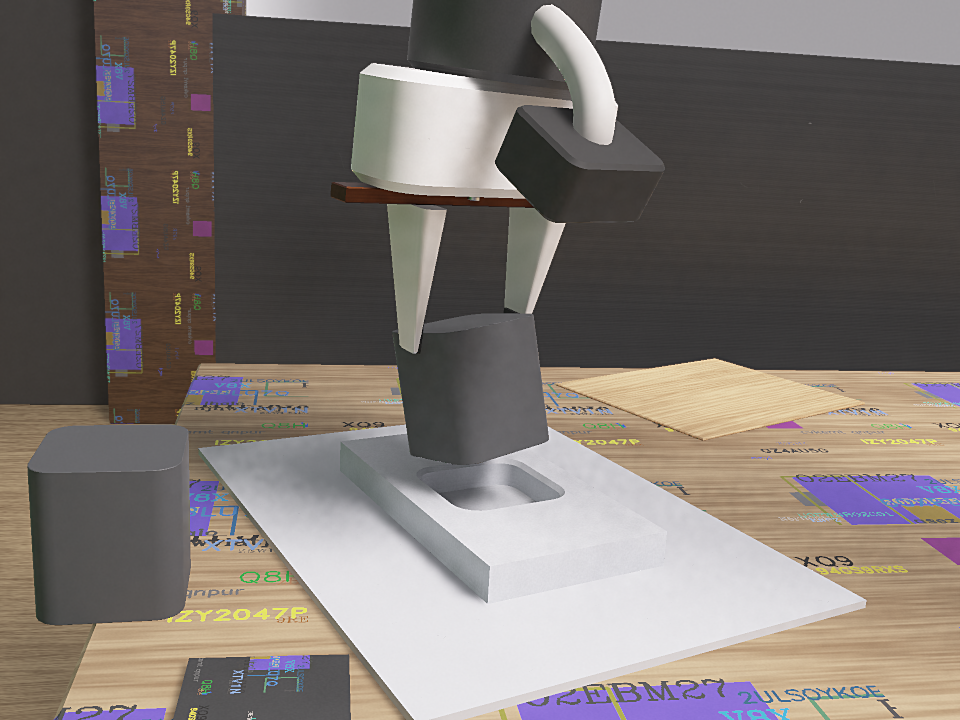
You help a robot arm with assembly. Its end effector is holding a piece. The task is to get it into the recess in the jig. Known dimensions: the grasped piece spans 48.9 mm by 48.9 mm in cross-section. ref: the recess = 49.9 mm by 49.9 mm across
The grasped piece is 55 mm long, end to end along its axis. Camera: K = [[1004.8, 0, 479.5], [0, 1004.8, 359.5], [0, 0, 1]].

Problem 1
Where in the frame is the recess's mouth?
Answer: (489, 482)

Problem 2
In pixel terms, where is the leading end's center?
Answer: (479, 446)

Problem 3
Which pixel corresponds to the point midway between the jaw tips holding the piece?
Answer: (461, 346)

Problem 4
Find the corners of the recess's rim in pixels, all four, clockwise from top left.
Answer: (413, 470), (509, 457), (569, 494), (466, 511)

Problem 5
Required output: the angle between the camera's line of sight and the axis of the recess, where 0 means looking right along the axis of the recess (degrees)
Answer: 69°

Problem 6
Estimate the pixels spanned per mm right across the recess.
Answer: 2.3

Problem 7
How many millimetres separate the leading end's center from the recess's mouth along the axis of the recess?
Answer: 15.1 mm

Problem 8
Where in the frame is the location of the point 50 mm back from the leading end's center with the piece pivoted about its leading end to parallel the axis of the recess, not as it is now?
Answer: (485, 334)

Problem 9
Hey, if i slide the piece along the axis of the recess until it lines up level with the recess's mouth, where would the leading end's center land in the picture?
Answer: (477, 479)

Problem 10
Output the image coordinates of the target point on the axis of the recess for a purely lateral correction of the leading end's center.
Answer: (491, 449)

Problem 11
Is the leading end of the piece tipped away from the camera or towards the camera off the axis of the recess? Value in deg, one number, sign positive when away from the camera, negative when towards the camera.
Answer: -6

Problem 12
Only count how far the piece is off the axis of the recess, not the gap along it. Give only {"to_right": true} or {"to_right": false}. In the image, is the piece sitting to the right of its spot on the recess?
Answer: {"to_right": false}

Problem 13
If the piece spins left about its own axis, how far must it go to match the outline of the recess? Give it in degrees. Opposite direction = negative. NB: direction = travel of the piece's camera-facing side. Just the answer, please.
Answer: 8

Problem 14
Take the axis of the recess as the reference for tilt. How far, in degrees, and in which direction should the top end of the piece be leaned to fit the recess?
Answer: 11° to the right

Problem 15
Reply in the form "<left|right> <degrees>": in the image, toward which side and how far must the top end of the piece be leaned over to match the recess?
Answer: right 11

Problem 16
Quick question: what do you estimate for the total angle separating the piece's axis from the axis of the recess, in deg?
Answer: 12°
